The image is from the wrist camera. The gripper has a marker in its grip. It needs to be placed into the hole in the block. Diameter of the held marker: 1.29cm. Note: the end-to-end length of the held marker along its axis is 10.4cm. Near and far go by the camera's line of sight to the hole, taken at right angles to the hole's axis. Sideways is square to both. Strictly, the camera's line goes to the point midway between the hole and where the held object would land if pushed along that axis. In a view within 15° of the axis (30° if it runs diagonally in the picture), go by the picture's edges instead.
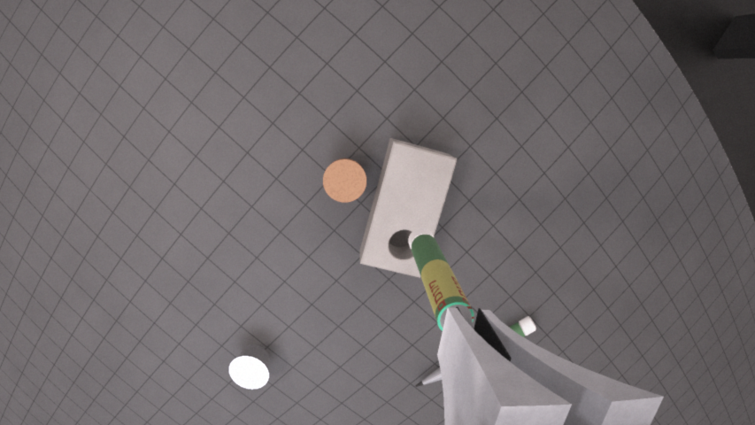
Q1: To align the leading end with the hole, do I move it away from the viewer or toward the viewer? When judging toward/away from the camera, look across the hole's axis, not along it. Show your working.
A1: Leading end at (420, 239), hole at (404, 245)
Gap along the axis ≈ 49.8 mm
Pushed straight in, it lands at (408, 214)
Its miss has a component of 26.9 px toward the viewer
Scale that way ≈ 1.53 px/mm
Offset = 26.9 / 1.53 = 17.6 mm
Final answer: away
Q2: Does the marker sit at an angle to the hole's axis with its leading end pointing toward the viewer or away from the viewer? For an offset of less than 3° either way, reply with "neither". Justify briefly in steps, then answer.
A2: If it were straight, the marker would be seen about 20° from end-on
It's seen about 22° from end-on
Its back end leans 22 - 20 = 2° away from the viewer, so its leading end points toward the viewer
Final answer: neither
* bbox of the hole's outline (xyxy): [388, 230, 419, 259]
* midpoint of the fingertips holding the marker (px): (462, 331)
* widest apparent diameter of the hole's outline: 31 px
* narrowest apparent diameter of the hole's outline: 29 px
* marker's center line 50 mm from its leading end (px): (440, 282)
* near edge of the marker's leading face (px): (417, 229)
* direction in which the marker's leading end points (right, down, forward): [0.03, -0.31, 0.95]
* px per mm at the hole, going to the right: 1.6
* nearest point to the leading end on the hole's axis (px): (414, 276)
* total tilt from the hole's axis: 2°
